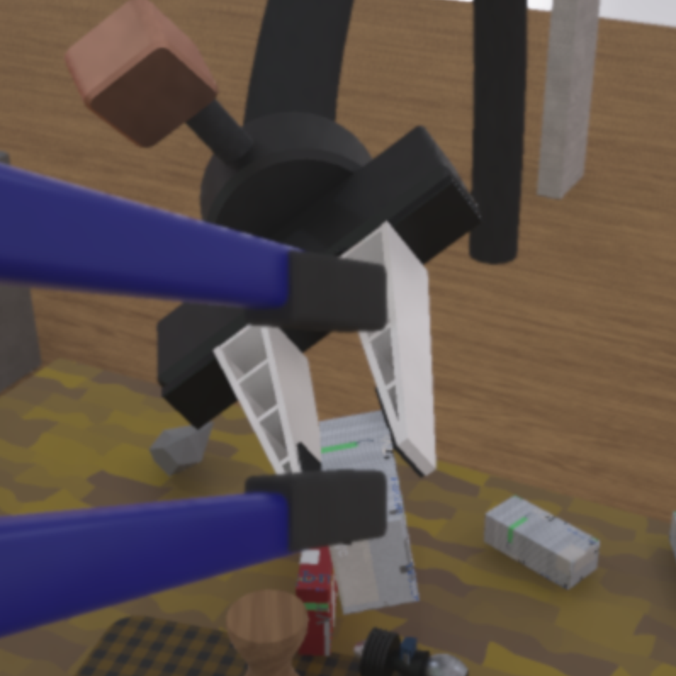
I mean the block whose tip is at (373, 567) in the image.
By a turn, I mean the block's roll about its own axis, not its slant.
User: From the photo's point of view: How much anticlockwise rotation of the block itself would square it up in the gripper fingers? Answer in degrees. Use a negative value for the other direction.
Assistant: +27

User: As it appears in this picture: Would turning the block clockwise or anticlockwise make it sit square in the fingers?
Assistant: anticlockwise

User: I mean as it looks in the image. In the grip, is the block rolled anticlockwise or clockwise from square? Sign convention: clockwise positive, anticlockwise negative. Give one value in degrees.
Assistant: +27
